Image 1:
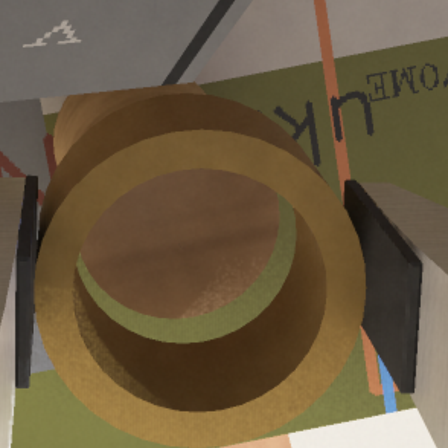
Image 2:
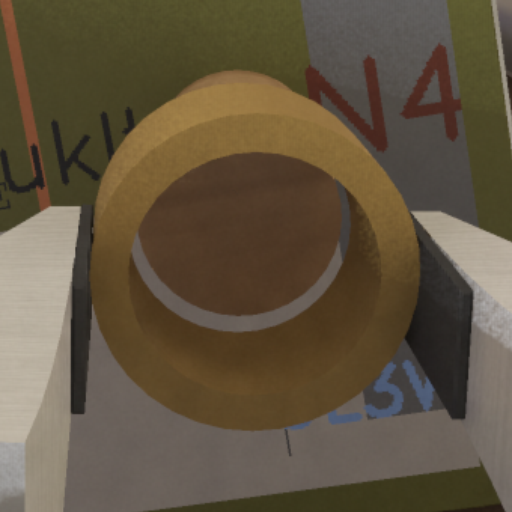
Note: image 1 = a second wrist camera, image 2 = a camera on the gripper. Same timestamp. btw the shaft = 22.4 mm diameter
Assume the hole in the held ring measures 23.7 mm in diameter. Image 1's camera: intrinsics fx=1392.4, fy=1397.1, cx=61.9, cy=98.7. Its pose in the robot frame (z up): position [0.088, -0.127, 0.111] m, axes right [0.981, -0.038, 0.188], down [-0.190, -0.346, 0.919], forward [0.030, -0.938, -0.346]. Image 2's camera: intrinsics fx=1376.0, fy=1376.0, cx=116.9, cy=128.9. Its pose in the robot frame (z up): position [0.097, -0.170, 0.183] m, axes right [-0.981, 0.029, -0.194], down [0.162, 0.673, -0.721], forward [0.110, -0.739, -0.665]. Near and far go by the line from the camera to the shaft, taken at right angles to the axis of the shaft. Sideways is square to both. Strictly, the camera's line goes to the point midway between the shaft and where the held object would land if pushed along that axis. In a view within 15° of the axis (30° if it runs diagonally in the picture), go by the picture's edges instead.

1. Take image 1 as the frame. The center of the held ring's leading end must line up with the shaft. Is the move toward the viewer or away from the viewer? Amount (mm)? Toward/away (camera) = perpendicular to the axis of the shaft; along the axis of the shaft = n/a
0 mm

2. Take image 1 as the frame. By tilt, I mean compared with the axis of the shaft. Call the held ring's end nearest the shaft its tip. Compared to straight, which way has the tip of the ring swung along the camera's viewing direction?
Away from the camera

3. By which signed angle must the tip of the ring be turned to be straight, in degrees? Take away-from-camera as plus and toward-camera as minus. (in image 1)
-3°

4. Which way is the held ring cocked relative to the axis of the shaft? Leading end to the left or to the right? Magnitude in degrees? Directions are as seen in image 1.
Right, 3°

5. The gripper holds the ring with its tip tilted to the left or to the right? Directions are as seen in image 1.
The tip is tilted to the right.
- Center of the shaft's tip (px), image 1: (177, 221)
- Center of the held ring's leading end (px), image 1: (184, 236)
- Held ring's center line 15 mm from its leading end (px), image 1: (197, 282)
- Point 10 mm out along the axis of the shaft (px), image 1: (192, 249)
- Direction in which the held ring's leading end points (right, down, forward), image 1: [0.01, -0.19, 0.98]
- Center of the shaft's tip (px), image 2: (238, 217)
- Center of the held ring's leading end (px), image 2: (239, 225)
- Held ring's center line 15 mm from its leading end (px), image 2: (252, 266)
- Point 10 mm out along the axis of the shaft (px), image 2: (239, 241)
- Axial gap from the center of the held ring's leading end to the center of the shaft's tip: 5 mm
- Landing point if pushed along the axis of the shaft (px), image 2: (238, 215)
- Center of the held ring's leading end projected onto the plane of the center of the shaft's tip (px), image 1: (177, 223)
